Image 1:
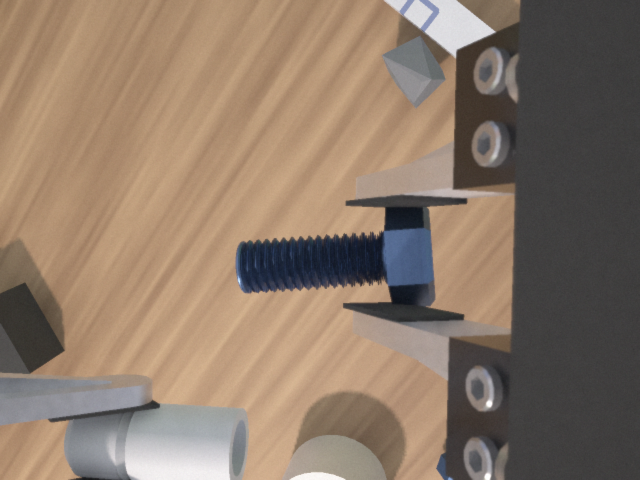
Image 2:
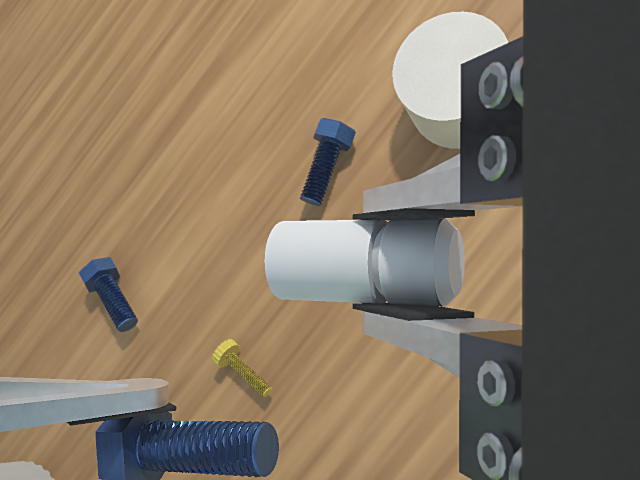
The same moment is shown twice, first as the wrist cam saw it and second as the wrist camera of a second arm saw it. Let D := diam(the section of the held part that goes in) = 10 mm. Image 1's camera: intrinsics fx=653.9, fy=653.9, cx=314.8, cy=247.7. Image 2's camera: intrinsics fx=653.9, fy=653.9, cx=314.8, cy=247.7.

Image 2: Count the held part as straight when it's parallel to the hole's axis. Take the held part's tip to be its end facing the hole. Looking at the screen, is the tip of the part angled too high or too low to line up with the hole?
Too high
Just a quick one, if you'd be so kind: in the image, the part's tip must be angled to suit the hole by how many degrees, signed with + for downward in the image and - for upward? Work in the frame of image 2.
+6°
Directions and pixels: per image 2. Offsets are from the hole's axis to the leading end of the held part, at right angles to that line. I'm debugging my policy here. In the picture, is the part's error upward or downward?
Downward
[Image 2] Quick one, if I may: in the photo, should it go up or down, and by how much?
Up, 34.9 mm
